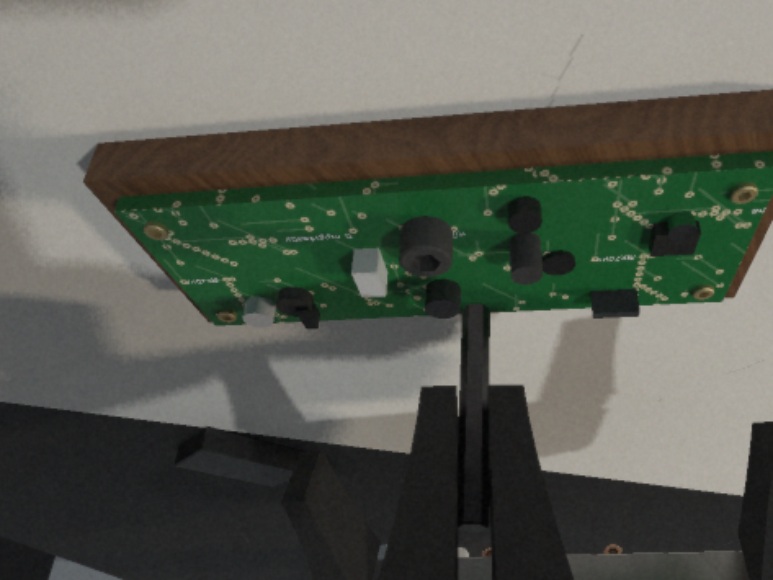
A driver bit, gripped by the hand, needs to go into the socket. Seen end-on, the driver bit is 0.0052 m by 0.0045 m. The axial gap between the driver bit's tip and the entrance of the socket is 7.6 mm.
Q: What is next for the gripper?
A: Swing the driver bit's tail end 3° to the far side, pivoting on its tip. Twist it 5° counterclockwise, as seen from its tail end. Move the driver bit 10 mm left and 4 mm to the near side. Then guide it straight in.
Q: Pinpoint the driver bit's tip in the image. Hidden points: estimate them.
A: (476, 309)
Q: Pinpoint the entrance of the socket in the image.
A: (425, 263)
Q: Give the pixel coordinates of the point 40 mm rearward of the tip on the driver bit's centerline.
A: (472, 521)
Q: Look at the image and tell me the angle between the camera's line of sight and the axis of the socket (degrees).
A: 55°
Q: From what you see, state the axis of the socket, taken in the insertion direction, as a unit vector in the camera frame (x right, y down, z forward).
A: [0.01, -0.87, 0.49]
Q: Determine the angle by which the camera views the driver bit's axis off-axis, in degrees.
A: 55°
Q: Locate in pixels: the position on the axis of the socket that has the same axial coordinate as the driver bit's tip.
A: (424, 297)
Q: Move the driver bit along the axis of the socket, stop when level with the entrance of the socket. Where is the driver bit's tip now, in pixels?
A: (475, 276)
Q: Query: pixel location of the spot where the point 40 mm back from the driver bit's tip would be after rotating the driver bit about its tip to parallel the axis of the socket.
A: (476, 526)
